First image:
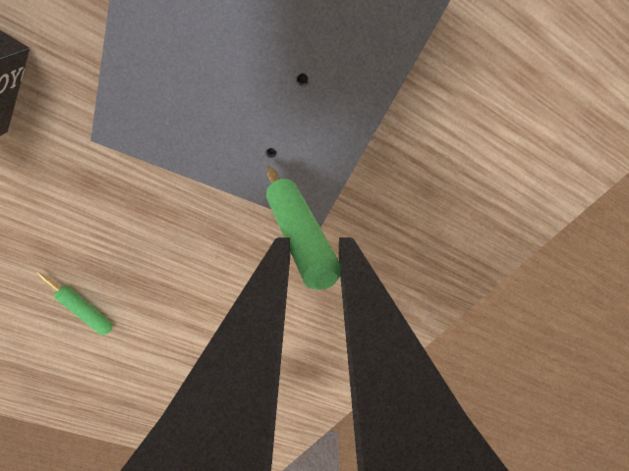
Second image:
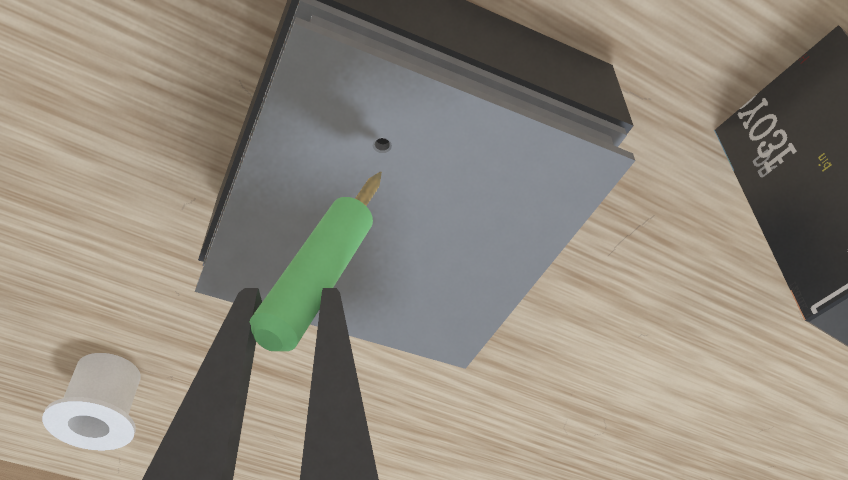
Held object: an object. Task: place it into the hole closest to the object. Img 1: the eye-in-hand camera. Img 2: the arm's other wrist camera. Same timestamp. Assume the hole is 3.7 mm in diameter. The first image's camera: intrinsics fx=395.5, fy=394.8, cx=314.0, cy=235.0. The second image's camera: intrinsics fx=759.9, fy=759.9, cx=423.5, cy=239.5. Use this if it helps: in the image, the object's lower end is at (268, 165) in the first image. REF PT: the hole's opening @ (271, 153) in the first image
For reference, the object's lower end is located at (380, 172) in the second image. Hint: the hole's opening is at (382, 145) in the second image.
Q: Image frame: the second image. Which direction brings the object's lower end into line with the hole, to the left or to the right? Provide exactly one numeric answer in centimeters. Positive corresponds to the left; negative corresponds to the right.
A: 0.01
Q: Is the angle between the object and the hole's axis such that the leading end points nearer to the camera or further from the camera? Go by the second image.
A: further
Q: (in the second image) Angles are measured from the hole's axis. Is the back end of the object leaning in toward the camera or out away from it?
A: toward
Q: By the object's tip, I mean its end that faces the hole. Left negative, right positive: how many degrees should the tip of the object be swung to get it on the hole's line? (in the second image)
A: -19°
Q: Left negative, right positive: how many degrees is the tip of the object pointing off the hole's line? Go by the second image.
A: 19°
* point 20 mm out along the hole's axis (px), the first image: (265, 180)
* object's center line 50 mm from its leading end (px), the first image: (318, 266)
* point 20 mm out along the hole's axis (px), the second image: (378, 199)
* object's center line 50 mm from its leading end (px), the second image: (280, 321)
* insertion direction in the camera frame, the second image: [0.00, -0.69, 0.73]
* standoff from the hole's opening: 1.00 cm
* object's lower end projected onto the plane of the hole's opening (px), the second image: (382, 146)
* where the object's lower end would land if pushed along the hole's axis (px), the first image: (271, 153)
